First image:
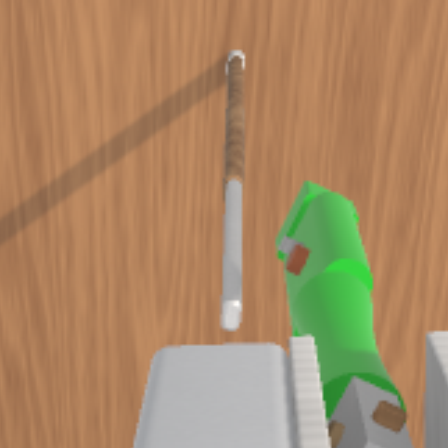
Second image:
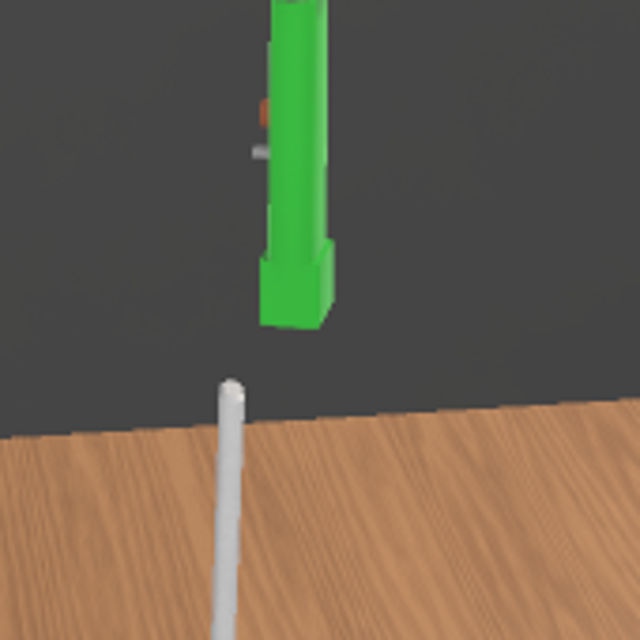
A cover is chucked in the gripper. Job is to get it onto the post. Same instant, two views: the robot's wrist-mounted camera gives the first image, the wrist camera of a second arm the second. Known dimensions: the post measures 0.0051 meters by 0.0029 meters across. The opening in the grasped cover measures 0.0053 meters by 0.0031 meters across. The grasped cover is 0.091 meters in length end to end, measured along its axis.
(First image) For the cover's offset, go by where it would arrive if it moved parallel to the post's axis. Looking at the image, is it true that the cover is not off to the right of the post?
No
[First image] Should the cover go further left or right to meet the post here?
left
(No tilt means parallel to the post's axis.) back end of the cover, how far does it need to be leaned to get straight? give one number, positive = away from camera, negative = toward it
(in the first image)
+7°
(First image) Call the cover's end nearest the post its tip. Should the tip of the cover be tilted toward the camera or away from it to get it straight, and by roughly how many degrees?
Toward the camera, 7°
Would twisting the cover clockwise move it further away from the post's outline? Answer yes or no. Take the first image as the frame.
Yes
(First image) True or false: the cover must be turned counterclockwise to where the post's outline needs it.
True
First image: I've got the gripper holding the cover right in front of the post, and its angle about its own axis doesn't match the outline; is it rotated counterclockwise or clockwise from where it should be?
It's rotated 19° clockwise from where it should be.
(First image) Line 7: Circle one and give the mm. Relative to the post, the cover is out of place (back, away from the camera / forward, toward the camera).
Forward, toward the camera, 14.8 mm
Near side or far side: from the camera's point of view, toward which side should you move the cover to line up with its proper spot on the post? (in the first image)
Far side
